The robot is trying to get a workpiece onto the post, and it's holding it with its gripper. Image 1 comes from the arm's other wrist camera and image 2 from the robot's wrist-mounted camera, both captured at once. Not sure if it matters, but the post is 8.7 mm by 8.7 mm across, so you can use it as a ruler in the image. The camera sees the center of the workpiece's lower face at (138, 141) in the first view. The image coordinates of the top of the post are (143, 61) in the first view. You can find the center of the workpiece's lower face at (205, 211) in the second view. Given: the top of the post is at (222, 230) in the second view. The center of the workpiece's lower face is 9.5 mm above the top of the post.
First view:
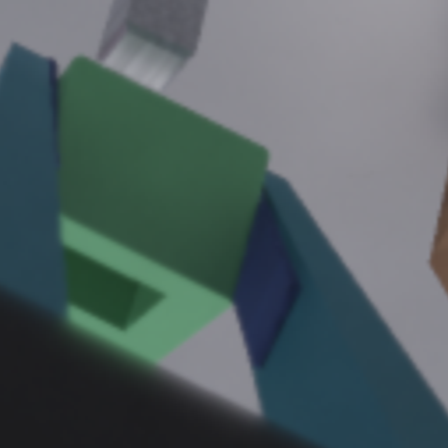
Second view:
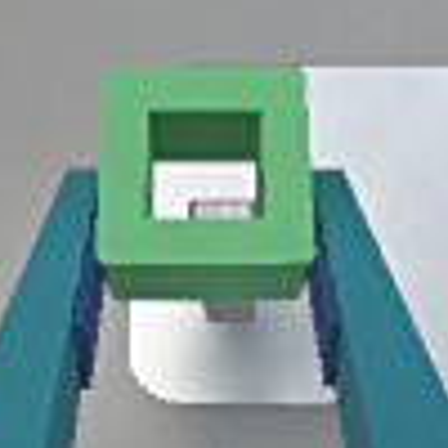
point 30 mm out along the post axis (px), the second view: (213, 167)
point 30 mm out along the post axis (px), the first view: (76, 316)
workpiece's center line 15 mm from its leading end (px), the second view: (205, 166)

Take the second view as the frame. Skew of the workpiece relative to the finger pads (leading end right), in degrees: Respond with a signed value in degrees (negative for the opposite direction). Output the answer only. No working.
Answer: 0
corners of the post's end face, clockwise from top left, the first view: (127, 32), (185, 59), (159, 90), (103, 63)
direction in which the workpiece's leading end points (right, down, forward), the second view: [-0.08, 0.47, 0.88]
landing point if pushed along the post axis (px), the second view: (208, 228)
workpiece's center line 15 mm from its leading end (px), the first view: (94, 273)

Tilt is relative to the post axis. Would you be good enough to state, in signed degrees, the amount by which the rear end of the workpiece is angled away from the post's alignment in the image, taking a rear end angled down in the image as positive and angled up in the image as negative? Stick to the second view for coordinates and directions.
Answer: -6°

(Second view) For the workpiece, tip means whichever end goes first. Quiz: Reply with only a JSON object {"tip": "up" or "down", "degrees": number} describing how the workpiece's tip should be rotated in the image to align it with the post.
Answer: {"tip": "up", "degrees": 6}
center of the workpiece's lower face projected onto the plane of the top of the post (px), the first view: (156, 69)
